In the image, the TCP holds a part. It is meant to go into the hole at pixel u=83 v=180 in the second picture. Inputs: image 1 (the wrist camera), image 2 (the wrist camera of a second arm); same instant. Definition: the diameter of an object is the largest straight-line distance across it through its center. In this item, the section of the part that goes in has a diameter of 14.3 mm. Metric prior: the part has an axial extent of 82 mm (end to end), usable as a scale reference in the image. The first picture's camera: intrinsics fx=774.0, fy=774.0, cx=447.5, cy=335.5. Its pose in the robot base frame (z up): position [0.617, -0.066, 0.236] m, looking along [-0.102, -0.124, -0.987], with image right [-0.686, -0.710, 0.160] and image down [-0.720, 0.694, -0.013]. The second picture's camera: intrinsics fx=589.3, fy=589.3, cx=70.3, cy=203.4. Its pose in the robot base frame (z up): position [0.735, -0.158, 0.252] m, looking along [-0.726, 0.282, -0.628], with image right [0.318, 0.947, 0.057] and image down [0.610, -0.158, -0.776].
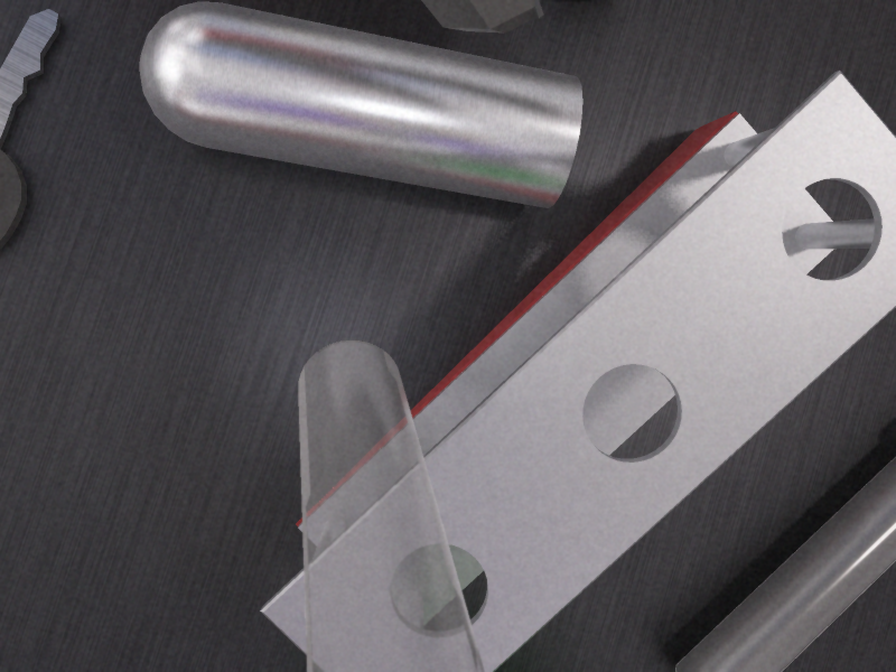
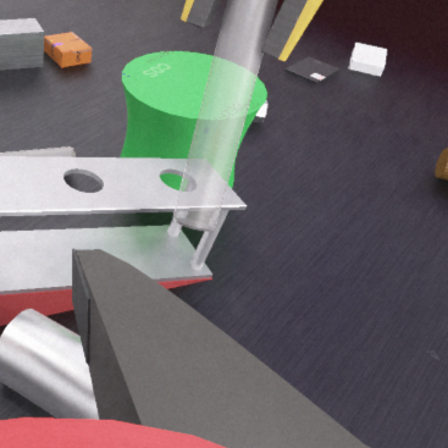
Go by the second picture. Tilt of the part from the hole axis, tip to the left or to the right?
right

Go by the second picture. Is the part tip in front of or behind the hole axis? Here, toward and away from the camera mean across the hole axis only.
in front

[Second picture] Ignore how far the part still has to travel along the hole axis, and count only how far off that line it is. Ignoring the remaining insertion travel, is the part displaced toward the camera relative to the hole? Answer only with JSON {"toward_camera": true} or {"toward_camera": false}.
{"toward_camera": true}

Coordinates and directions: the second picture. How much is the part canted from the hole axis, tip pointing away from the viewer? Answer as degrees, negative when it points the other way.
-20
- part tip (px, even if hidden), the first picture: [349, 383]
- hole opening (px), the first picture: [632, 413]
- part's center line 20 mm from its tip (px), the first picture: [362, 462]
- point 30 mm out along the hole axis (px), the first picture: [703, 469]
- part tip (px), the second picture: [193, 224]
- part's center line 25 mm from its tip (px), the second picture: [212, 151]
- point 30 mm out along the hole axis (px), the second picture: [104, 107]
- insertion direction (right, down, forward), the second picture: [-0.22, 0.79, 0.57]
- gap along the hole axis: 5.6 mm
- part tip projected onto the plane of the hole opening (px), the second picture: [187, 237]
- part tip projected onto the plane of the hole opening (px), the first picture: [353, 376]
